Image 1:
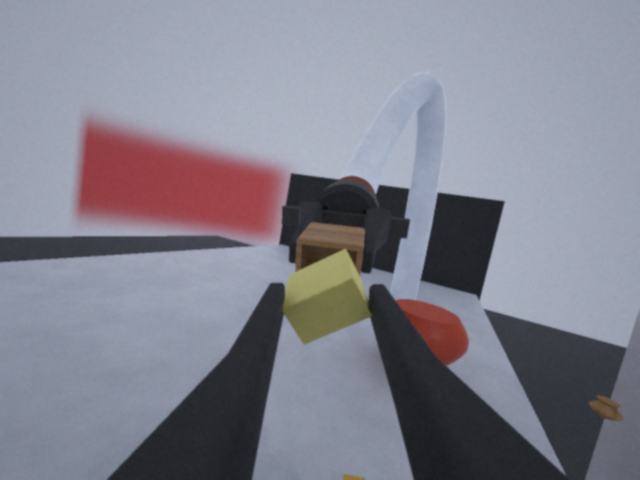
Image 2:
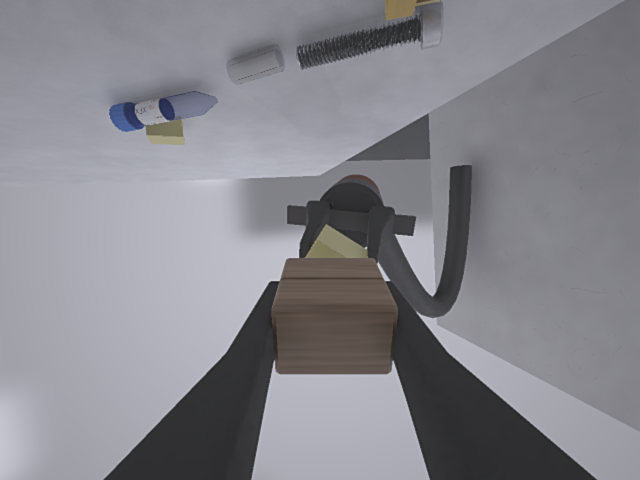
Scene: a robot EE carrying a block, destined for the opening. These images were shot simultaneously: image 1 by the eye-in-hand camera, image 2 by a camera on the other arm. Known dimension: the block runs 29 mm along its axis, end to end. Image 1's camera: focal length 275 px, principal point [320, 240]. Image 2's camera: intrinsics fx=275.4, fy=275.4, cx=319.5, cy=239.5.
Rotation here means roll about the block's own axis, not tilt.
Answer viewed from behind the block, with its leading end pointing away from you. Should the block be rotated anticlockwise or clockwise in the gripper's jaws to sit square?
clockwise
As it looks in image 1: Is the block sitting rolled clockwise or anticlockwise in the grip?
anticlockwise
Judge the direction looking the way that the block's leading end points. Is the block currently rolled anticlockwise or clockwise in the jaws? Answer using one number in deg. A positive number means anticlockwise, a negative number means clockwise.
28
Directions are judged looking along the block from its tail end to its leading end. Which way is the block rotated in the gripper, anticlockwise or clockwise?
anticlockwise
